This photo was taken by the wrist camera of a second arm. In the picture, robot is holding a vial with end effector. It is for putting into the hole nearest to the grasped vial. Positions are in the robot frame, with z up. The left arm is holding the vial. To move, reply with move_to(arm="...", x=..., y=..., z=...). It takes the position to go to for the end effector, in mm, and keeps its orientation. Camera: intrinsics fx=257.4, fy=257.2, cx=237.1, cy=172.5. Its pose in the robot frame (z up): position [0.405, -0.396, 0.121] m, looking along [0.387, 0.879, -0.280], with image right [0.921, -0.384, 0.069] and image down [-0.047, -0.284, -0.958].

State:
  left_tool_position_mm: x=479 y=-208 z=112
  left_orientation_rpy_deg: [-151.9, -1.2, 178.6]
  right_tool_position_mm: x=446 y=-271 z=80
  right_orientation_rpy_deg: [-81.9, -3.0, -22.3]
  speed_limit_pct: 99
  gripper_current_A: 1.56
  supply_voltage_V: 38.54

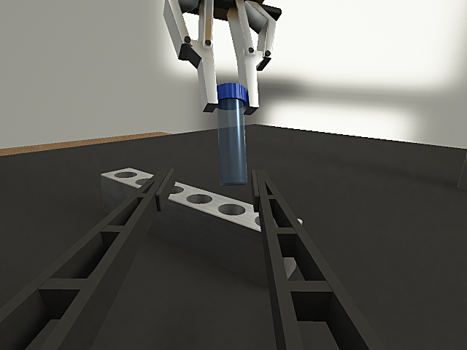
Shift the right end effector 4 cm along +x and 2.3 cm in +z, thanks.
move_to(arm="right", x=486, y=-271, z=103)

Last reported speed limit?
99%
